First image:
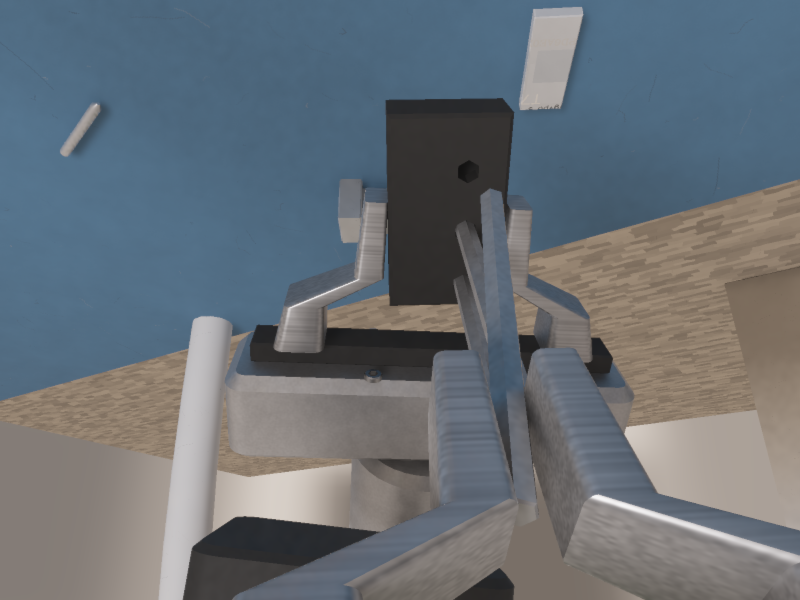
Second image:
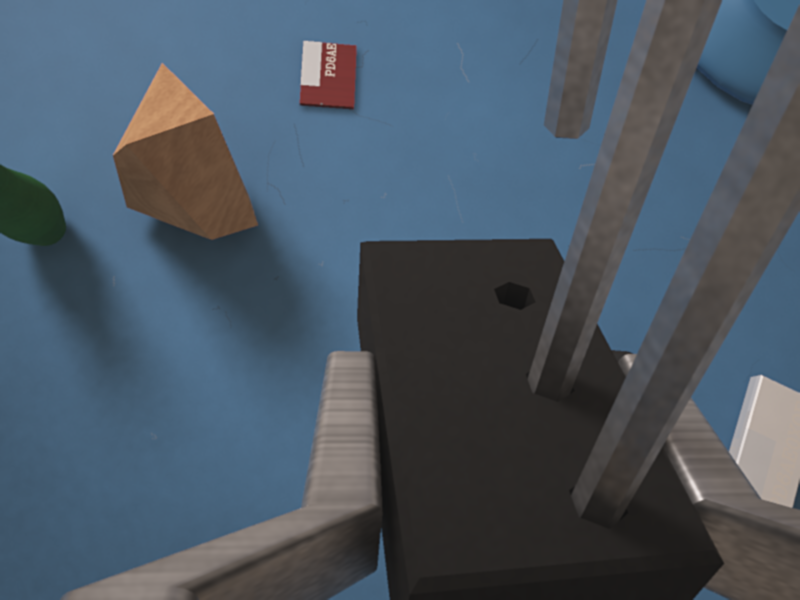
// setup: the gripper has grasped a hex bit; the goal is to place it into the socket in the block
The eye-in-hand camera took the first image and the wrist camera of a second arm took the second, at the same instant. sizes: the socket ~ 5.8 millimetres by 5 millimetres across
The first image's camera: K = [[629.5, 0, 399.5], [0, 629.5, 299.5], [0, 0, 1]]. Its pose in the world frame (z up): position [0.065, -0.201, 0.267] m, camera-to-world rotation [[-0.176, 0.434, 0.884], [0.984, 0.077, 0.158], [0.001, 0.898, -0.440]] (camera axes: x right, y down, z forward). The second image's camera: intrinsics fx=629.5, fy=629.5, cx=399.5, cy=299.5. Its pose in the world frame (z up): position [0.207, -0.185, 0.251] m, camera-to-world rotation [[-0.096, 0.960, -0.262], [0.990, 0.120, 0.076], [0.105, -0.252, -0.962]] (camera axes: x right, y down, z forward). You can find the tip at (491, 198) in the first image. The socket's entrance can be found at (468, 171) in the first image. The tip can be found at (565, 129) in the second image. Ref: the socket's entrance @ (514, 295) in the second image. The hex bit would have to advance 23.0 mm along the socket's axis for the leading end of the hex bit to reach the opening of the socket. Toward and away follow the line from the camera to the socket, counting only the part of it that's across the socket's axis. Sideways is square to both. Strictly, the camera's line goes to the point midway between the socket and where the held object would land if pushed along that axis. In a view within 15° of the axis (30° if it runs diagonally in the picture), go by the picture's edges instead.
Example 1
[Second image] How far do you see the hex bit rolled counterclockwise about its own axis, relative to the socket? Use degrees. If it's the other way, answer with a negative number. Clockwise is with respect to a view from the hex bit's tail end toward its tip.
13
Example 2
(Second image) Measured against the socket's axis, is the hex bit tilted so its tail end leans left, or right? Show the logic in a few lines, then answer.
Tip at (565, 129)
10 mm back along its center line: (582, 41)
If it were straight, that would be at (590, 37)
The difference has a component of 6.8 px left
At about 10.12 px/mm, that's 6.8 / 10.12 = 0.7 mm
Its tail end leans asin(0.7 / 10) = 4° that way, so its tip points right
=> left
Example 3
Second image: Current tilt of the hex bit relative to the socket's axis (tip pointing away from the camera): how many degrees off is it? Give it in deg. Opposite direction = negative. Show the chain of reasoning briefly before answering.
Tip at (565, 129)
10 mm back along its center line: (582, 41)
If it were straight, that would be at (590, 37)
The difference has a component of 4.2 px toward the camera
At about 3.12 px/mm, that's 4.2 / 3.12 = 1.3 mm
Its tail end leans asin(1.3 / 10) = 7° that way, so its tip points away from the camera
=> 7
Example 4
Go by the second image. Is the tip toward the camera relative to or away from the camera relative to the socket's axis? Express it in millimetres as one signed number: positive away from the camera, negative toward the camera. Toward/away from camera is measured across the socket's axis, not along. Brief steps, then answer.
The second image: tip at (565, 129), socket at (514, 295)
The first image: tip at (491, 198), socket at (468, 171)
Let g be the gap along the axis, d the offset away from the second image's camera, and s the offset to the right in the second image
s ≈ 0.8 mm
In the second image it looks 19.4 mm out along the axis: 0.78 g + 0.62 d = 19.4
In the first image it looks 7.0 mm out along the axis: 0.34 g - 0.62 d + 0.71 s = 7.0
Solving: g = 23.1 mm, d = 2.3 mm
=> 2.3
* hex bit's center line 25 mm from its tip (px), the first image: (496, 262)
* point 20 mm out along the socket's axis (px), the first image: (480, 201)
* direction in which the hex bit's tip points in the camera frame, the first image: [0.08, -0.57, 0.81]
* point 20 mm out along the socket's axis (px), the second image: (549, 160)
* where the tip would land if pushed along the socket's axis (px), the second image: (523, 286)
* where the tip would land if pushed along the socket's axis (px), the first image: (476, 164)
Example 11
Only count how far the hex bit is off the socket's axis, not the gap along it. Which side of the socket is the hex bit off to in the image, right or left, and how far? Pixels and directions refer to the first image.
Right, 2.3 mm
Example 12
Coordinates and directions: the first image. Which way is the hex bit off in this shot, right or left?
It's off to the right.
